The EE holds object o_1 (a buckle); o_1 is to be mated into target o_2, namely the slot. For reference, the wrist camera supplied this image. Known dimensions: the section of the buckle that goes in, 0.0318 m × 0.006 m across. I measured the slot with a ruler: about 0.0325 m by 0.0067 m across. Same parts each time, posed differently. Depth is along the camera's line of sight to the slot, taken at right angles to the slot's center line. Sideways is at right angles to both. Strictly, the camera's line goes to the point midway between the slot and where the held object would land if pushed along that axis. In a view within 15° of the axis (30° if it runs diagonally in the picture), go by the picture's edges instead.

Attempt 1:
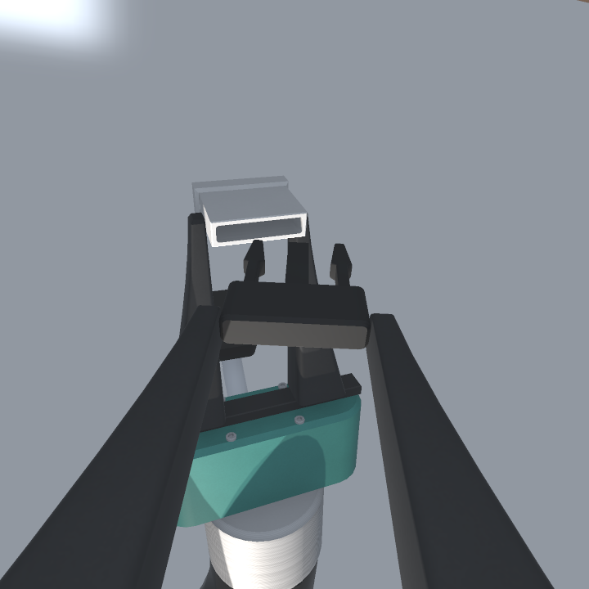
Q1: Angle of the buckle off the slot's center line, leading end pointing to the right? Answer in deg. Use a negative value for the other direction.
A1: 17
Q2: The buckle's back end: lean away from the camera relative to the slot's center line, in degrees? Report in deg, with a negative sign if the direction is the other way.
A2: -11
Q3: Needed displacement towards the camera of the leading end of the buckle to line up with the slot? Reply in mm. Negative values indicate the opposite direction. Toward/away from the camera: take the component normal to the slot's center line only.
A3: -1.8

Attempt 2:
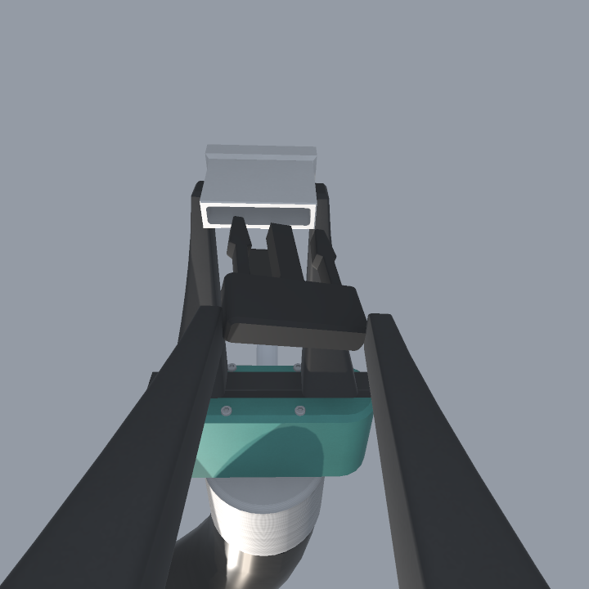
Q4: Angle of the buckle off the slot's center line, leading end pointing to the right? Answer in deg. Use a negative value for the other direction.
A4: -7
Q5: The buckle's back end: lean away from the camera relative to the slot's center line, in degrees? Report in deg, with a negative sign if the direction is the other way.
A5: 0
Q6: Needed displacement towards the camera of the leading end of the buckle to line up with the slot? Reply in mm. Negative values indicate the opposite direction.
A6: 0.1

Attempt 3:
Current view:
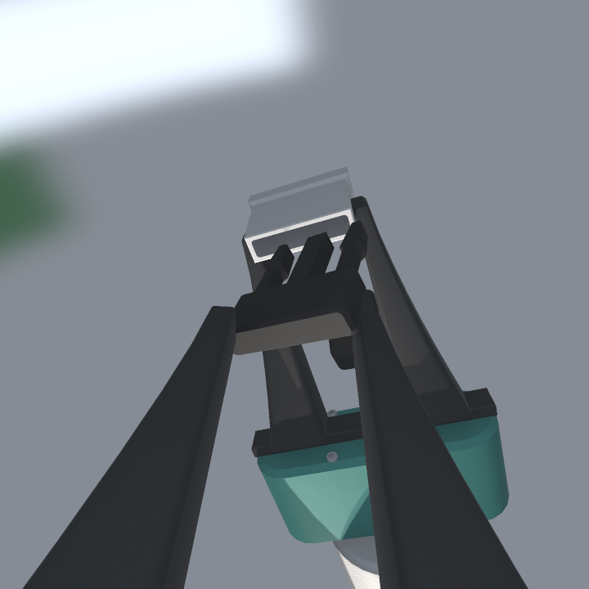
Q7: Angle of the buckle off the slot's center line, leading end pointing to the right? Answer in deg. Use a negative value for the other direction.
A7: 14
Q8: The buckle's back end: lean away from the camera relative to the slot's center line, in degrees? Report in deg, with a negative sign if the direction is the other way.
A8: 6
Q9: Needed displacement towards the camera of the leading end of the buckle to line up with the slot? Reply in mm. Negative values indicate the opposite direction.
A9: -2.0

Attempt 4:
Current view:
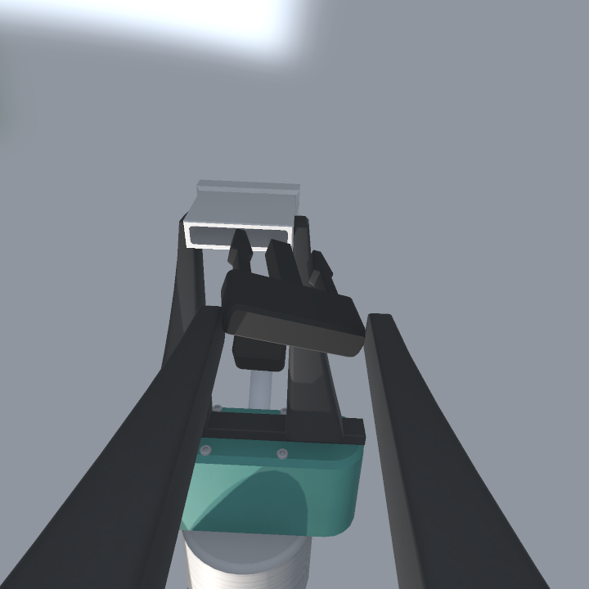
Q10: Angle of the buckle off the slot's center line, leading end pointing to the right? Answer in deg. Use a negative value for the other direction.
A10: -11
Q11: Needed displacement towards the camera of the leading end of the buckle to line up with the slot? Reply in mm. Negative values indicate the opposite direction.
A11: -3.6

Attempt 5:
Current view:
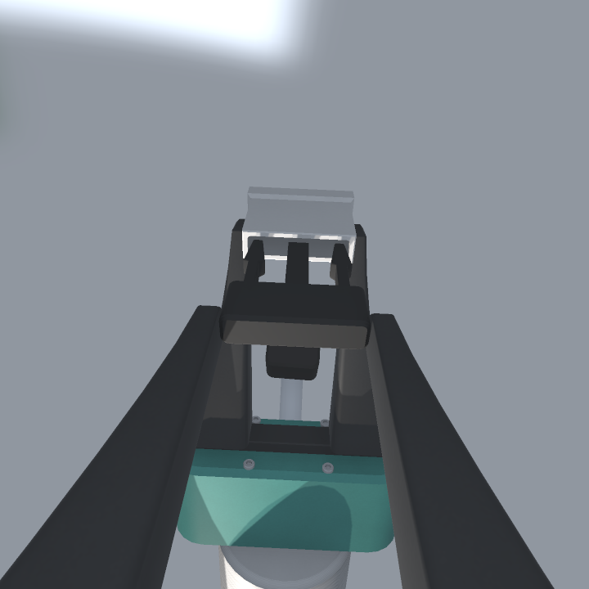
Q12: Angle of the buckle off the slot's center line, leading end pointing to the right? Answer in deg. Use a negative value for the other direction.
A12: 0
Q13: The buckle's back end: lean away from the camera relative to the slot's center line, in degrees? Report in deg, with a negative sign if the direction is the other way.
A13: 0
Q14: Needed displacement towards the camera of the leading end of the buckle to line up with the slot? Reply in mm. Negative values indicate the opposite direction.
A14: 0.0

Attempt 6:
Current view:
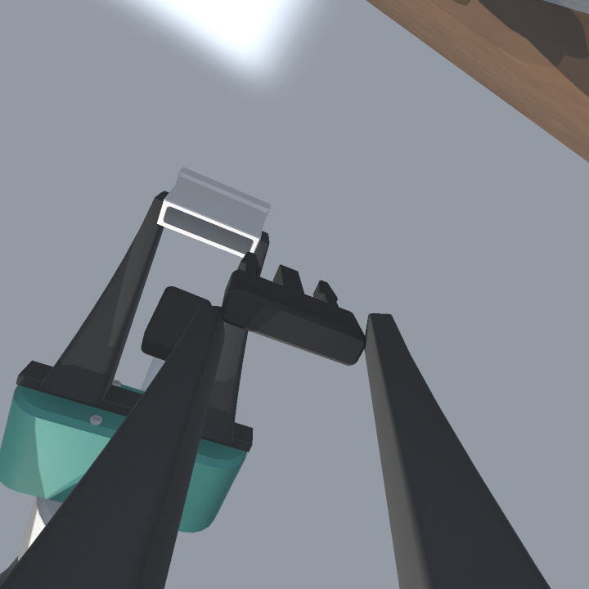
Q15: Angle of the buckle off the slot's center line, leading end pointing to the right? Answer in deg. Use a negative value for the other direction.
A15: -2
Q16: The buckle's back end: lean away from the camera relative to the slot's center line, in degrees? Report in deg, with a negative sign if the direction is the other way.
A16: -11

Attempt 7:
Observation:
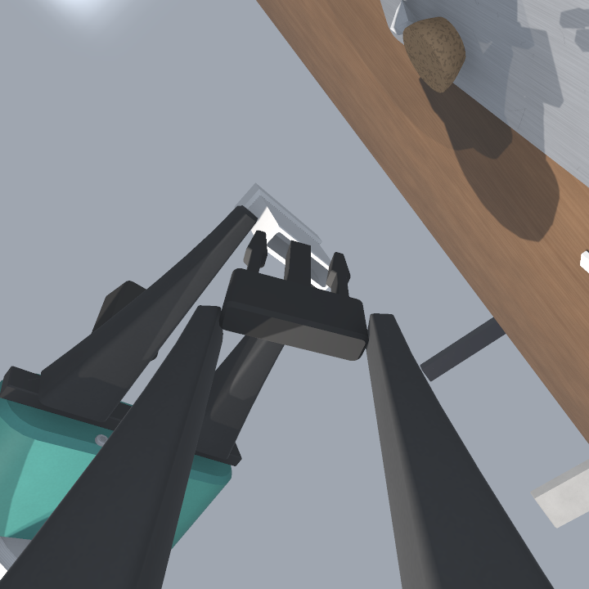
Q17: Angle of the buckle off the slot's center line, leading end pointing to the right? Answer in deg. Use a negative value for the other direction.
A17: 16
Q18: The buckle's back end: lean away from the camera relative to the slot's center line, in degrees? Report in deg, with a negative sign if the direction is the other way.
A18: -10
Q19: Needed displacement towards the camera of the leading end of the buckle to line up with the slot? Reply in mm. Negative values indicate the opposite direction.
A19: -16.5

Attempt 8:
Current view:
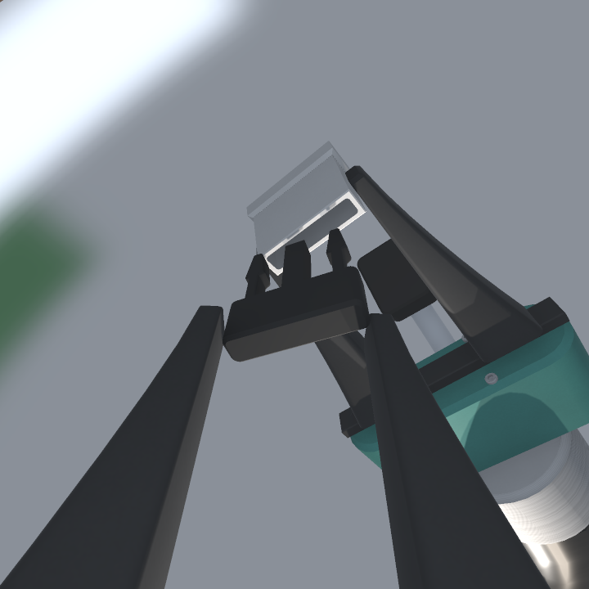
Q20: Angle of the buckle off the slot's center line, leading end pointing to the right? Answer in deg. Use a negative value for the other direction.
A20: 8
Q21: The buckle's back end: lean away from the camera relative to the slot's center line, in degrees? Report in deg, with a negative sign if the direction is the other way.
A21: -7
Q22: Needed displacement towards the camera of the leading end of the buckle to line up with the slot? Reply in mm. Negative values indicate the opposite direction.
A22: 2.5
